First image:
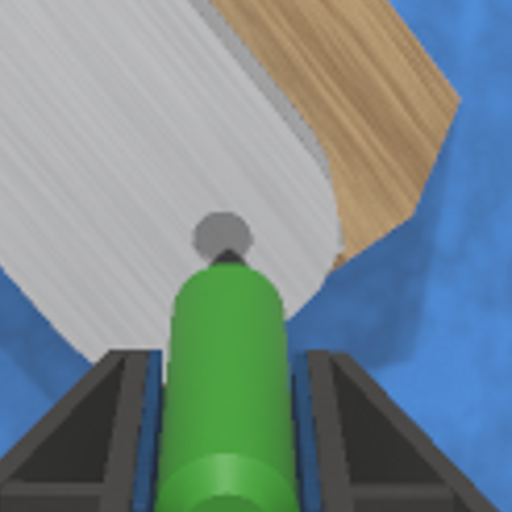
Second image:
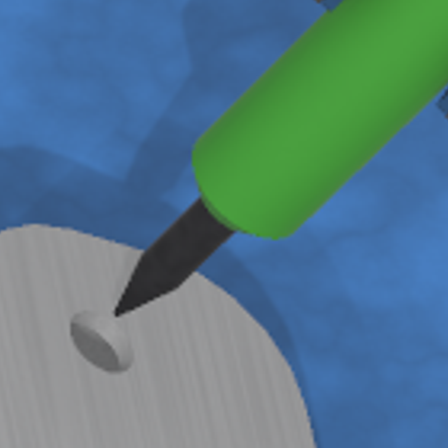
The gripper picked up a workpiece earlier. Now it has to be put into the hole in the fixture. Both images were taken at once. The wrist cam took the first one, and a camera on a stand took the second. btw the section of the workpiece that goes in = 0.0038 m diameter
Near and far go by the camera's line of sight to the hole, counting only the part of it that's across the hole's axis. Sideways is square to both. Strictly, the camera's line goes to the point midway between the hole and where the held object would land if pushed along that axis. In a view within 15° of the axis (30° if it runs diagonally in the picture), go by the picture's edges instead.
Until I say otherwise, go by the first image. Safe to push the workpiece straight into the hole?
Yes. It's lined up and straight, so push it straight in.
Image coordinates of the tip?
(229, 250)
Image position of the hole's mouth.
(222, 238)
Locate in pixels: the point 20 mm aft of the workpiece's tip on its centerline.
(228, 330)
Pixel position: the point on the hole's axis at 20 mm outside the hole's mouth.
(220, 316)
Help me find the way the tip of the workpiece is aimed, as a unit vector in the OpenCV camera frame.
[-0.02, -0.46, 0.89]
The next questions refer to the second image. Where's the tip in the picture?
(116, 313)
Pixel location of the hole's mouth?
(101, 341)
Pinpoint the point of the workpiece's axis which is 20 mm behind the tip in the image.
(274, 158)
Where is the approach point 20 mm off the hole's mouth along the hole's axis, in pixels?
(257, 188)
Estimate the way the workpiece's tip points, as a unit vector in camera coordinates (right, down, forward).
[-0.44, 0.52, 0.73]
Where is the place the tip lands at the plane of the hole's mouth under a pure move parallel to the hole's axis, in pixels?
(95, 335)
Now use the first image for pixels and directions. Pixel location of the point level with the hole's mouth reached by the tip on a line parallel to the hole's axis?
(229, 240)
